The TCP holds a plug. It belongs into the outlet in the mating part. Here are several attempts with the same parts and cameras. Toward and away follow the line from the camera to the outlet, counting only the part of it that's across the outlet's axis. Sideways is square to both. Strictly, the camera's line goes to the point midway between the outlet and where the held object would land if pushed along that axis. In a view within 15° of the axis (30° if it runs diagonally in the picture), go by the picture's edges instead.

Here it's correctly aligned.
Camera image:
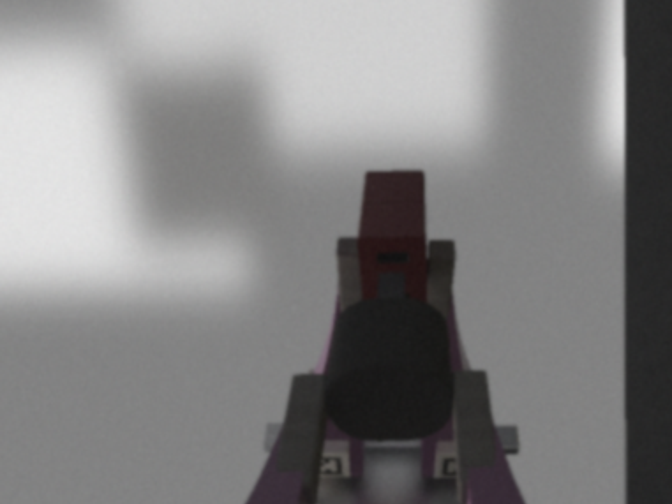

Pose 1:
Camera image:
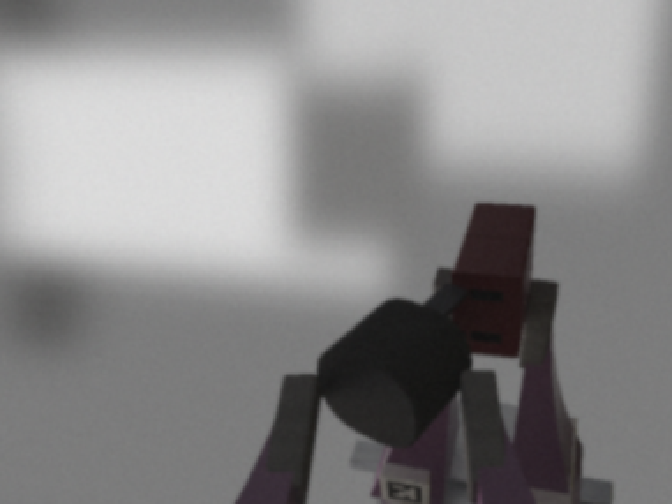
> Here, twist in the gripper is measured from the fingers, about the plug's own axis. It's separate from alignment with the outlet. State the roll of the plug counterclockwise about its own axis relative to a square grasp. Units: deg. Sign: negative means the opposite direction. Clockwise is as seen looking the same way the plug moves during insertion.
-1

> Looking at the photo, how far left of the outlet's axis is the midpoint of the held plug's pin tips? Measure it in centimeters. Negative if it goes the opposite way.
0.71

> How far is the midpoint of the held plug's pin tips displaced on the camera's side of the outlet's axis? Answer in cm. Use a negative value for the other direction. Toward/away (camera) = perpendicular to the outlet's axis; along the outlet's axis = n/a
0.09
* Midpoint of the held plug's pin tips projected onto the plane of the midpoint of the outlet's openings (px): (458, 306)
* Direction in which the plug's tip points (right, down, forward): [0.54, -0.53, 0.65]

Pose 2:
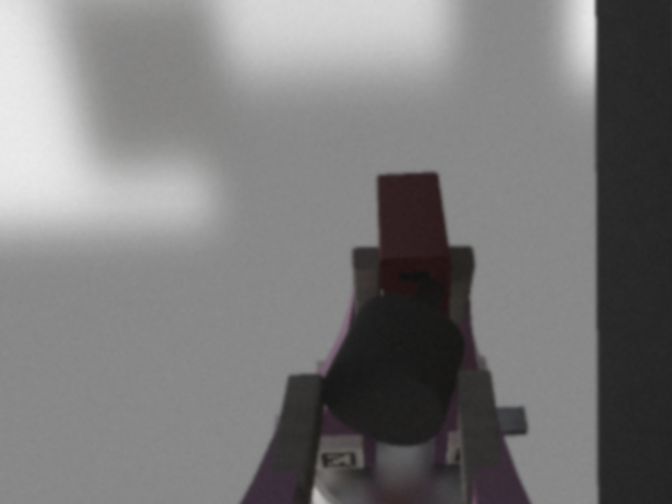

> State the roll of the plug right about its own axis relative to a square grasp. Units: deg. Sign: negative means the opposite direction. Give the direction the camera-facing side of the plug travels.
25

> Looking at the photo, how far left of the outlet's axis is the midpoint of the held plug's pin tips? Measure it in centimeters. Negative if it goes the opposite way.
-0.18

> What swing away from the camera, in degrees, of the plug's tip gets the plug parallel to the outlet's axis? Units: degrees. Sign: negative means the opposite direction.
-9
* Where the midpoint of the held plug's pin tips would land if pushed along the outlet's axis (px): (423, 294)
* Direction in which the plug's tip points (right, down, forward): [0.22, -0.62, 0.75]

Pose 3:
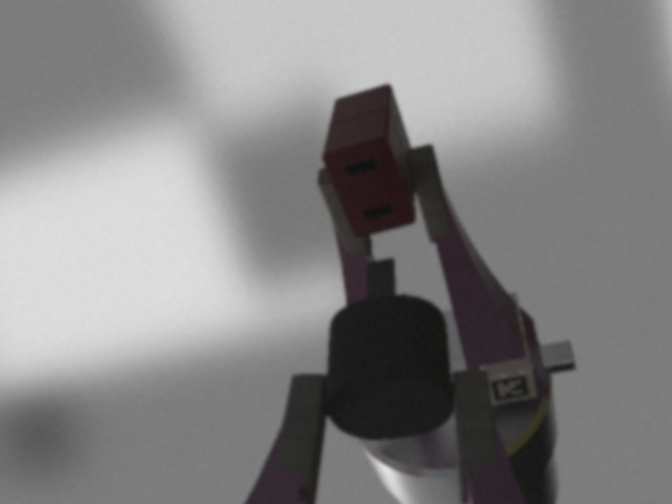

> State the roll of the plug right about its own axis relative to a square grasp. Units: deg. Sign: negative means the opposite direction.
-11

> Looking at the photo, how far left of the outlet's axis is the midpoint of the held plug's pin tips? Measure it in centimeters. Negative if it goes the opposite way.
-0.58

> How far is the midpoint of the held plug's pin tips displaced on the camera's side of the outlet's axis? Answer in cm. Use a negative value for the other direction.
-1.22

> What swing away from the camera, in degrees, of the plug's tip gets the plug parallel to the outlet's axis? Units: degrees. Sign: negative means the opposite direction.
10
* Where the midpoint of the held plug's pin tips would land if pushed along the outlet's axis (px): (390, 233)
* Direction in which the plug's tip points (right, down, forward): [-0.05, -0.78, 0.62]

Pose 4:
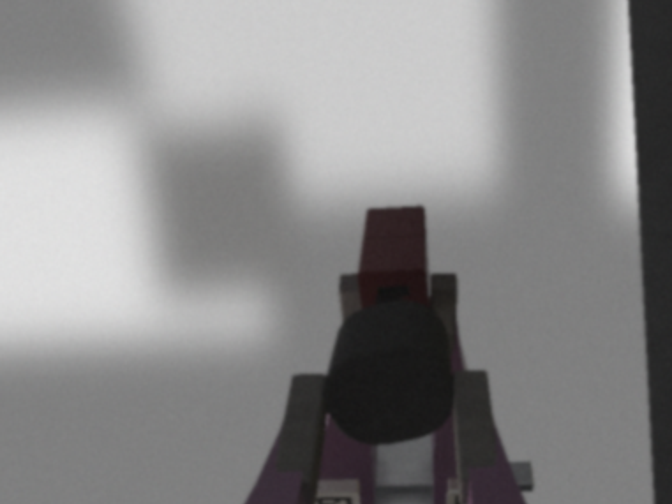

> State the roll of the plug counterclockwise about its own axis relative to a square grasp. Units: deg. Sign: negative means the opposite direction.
13

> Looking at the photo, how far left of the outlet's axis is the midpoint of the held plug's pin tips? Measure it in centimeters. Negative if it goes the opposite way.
-0.02

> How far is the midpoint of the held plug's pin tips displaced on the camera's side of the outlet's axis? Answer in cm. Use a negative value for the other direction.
0.00

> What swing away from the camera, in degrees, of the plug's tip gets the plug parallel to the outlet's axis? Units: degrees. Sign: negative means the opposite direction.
-8
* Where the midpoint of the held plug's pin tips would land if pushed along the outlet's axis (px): (396, 312)
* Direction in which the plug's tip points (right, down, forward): [0.00, -0.49, 0.87]

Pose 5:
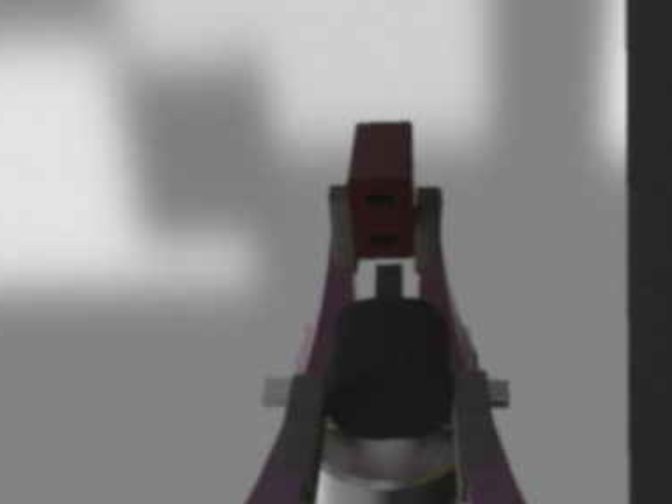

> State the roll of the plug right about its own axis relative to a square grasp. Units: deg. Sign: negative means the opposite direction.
0

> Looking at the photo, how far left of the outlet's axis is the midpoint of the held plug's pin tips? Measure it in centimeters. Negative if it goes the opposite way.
-0.30

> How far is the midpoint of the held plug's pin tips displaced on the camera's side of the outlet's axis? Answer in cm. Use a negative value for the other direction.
-0.31

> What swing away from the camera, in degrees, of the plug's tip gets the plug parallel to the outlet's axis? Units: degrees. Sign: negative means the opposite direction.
6
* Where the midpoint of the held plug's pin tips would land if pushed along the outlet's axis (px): (393, 231)
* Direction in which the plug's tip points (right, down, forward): [-0.03, -0.74, 0.67]

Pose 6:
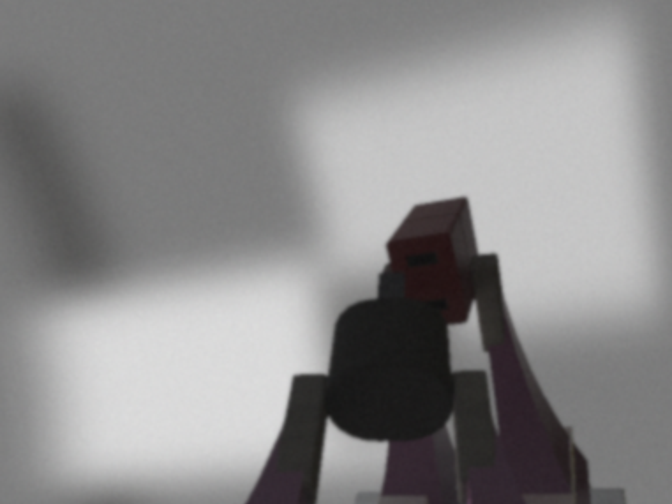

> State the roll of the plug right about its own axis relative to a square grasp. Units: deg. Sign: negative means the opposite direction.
0

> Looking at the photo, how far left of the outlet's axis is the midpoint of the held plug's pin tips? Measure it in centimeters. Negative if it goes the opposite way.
0.61

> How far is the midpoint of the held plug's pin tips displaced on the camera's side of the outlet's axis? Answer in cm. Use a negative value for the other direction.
-0.37

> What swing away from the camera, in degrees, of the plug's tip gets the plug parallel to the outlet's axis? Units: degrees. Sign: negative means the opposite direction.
8
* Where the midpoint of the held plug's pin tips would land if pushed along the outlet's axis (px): (400, 283)
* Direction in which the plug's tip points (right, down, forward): [-0.02, -0.66, 0.75]

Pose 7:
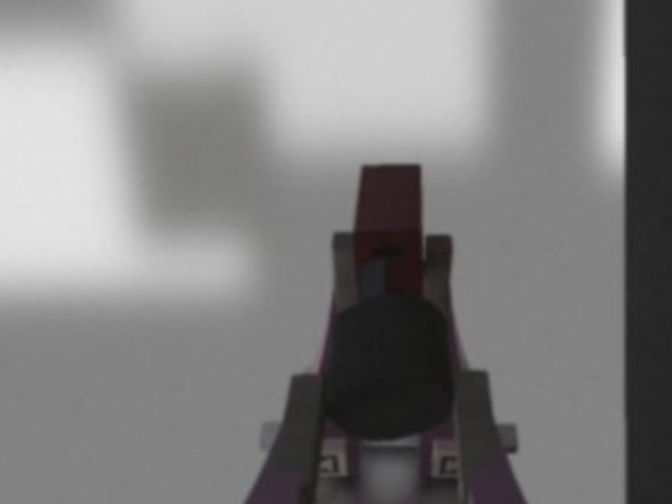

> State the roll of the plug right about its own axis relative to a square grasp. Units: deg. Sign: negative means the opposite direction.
-27

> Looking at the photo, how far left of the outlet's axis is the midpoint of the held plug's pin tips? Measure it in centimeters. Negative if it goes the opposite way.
0.04

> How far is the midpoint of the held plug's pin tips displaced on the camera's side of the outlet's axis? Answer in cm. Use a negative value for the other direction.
0.26

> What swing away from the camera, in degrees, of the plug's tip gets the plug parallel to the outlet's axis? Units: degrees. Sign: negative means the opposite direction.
10
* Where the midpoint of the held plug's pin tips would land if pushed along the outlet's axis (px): (388, 264)
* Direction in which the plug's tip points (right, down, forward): [-0.05, -0.78, 0.62]
